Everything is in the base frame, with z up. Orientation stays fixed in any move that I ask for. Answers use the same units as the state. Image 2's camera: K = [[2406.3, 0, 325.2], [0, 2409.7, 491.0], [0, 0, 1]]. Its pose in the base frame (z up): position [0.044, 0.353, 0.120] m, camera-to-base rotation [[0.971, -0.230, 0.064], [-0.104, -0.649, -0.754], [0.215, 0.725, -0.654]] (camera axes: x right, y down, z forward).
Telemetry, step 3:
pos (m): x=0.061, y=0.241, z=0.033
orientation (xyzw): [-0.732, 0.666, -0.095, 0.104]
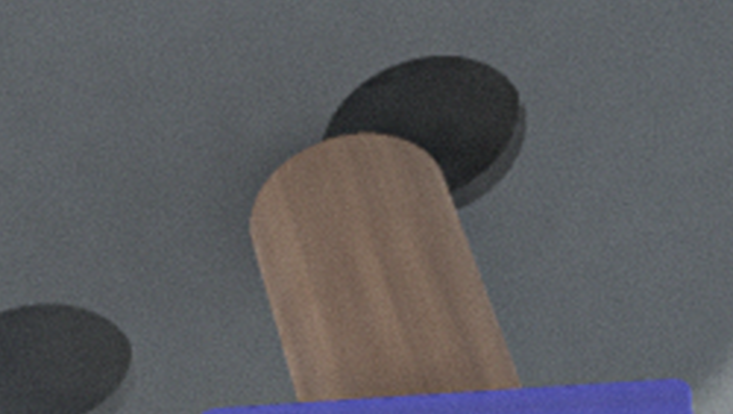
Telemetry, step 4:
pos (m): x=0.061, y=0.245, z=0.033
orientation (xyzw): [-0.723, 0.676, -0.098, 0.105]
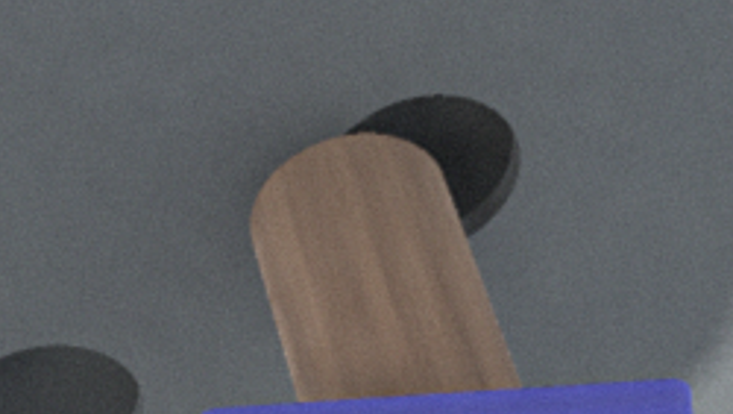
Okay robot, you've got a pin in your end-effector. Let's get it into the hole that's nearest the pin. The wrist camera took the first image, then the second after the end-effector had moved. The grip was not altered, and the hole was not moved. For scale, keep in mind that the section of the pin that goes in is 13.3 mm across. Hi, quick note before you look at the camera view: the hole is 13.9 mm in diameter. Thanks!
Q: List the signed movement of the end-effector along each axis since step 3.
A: x=0.000, y=0.004, z=0.000
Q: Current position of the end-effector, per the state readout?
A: x=0.061, y=0.245, z=0.033
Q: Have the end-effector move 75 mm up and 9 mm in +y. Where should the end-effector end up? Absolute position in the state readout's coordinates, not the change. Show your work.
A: Now at x=0.061, y=0.245, z=0.033
Move by x=0.000, y=0.009, z=0.075
x: 0.061 + 0.000 = 0.061
y: 0.245 + 0.009 = 0.254
z: 0.033 + 0.075 = 0.108
Answer: x=0.061, y=0.254, z=0.108
